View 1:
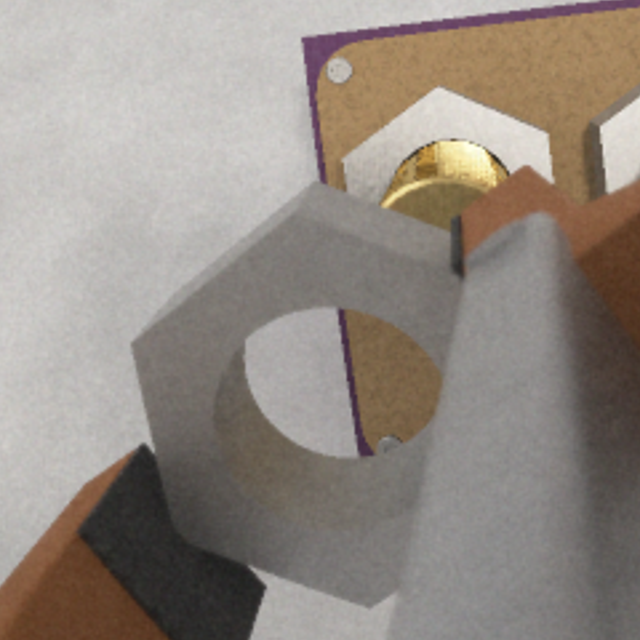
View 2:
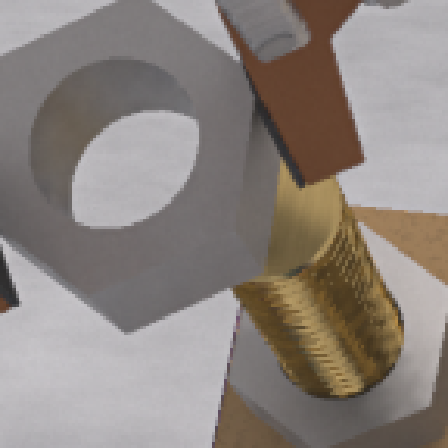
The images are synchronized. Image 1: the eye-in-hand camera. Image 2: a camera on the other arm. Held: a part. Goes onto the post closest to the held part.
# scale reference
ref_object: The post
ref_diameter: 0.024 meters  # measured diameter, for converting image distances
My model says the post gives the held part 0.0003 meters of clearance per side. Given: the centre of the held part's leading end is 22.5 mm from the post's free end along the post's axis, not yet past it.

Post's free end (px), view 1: (445, 261)
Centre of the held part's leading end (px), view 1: (347, 362)
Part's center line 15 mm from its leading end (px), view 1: (336, 405)
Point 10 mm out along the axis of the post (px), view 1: (443, 275)
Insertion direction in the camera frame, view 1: [0.01, -0.04, 1.00]
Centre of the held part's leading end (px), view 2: (150, 190)
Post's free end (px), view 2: (268, 210)
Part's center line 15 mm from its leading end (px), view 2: (123, 155)
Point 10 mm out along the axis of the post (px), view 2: (255, 186)
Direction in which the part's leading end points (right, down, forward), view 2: [0.22, 0.16, 0.96]
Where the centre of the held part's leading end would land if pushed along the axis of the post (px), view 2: (187, 244)
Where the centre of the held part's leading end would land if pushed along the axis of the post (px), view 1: (363, 320)

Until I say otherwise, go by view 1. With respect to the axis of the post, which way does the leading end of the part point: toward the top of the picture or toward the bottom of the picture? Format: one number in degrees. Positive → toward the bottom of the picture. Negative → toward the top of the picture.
-3.1

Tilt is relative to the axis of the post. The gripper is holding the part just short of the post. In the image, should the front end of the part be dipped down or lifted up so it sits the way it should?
down

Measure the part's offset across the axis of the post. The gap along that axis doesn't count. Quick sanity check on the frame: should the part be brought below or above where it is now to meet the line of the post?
Above

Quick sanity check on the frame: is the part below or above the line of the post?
Below

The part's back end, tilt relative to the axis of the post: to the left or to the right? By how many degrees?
Right, 1.5°
